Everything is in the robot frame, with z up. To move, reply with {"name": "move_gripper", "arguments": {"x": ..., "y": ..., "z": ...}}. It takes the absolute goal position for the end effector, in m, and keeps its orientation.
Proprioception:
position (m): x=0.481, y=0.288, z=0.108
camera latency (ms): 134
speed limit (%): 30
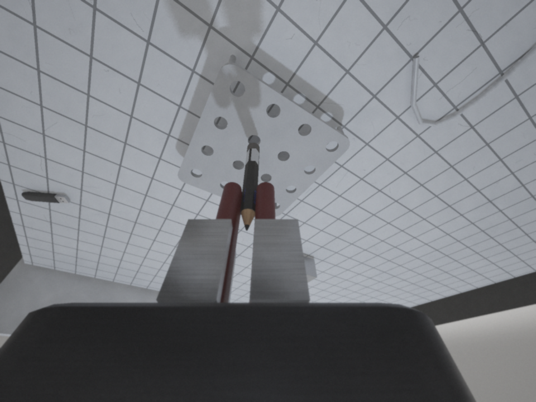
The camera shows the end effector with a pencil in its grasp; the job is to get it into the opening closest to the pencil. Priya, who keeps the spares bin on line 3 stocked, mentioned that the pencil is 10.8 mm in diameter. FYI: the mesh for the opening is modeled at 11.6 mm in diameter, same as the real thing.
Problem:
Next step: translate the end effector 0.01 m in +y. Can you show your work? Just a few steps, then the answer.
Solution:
Now at x=0.481, y=0.288, z=0.108
Move by x=0.000, y=0.010, z=0.000
x: 0.481 + 0.000 = 0.481
y: 0.288 + 0.010 = 0.298
z: 0.108 + 0.000 = 0.108
Answer: {"name": "move_gripper", "arguments": {"x": 0.481, "y": 0.298, "z": 0.108}}

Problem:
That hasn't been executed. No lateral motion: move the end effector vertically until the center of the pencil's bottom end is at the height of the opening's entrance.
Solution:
{"name": "move_gripper", "arguments": {"x": 0.481, "y": 0.288, "z": 0.097}}

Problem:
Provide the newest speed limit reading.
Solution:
30%
